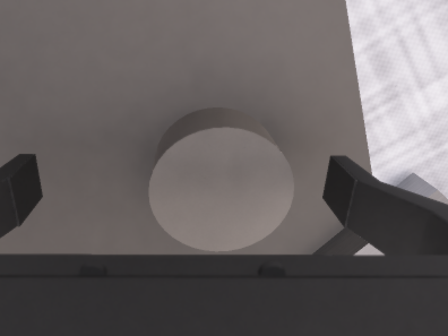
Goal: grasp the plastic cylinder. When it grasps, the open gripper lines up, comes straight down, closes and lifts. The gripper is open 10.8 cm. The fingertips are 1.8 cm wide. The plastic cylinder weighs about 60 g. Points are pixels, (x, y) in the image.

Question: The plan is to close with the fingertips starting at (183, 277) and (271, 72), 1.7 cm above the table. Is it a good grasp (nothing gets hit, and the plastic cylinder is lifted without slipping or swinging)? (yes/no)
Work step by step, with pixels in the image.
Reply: Way in: clear.
The fingers overlap it by 0.6 cm from their tips.
Width at the pads: 5.9 cm
Once gripped, the pads press on it head-on.
Weight: about 60 g
Center of mass: (218, 178), 0.1 cm horizontally from the middle of where it's gripped
The pads can hold that.
Answer: yes
